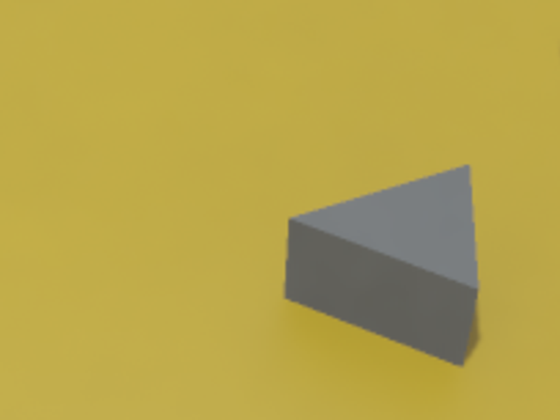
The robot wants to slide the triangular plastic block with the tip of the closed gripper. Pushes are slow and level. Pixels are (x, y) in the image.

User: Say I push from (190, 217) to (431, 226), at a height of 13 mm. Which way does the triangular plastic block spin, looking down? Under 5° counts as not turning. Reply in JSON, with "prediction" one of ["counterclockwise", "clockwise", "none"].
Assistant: {"prediction": "clockwise"}
